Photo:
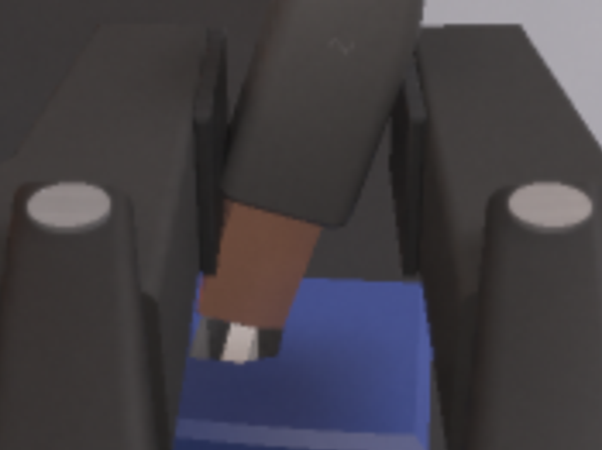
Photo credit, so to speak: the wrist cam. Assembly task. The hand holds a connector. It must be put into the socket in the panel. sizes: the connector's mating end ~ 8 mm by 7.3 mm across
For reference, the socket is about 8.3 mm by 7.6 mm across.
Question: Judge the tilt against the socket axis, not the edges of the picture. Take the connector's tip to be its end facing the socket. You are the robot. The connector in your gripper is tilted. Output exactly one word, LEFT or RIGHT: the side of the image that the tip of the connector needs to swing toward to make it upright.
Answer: RIGHT
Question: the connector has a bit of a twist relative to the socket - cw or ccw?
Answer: ccw
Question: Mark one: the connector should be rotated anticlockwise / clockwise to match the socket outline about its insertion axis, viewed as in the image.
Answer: clockwise
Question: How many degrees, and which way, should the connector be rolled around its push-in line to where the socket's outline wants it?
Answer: 6° clockwise.
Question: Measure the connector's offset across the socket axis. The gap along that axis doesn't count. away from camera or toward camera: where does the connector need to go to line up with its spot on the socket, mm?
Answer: away from camera, 2.5 mm
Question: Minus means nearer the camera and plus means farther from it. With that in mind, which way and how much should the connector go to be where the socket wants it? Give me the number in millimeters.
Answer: +2.5 mm
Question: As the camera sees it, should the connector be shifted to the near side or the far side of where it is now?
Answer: the far side
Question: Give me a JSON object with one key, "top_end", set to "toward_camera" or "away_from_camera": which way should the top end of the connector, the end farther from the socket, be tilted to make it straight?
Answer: {"top_end": "toward_camera"}
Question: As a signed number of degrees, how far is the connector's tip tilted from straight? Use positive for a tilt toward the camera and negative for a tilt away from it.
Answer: +2°
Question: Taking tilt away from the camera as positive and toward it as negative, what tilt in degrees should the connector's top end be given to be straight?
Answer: -2°
